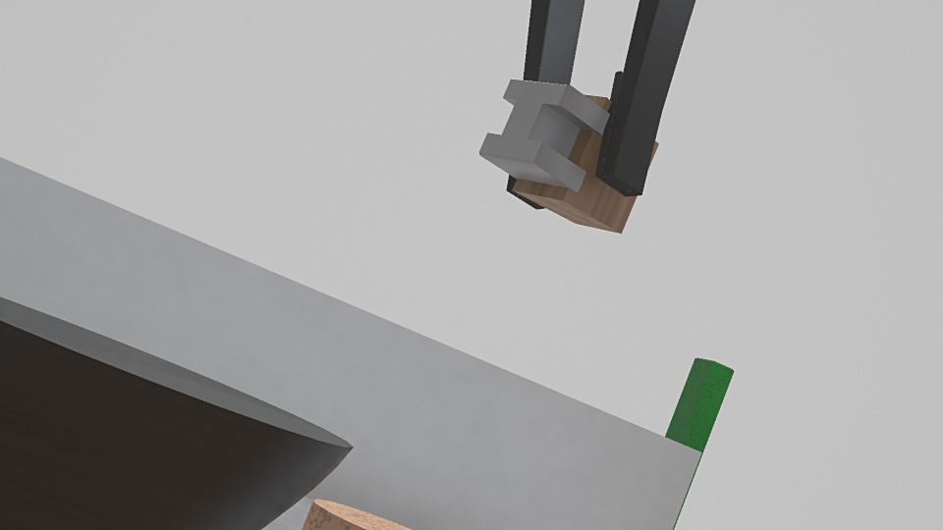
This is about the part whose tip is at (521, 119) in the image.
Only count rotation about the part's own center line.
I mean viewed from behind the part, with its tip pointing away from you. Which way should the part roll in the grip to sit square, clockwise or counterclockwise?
Clockwise

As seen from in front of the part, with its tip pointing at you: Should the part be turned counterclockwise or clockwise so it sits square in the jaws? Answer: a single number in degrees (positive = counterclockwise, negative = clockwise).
+16

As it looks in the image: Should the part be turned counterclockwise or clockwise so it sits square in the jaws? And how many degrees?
Counterclockwise, 16°
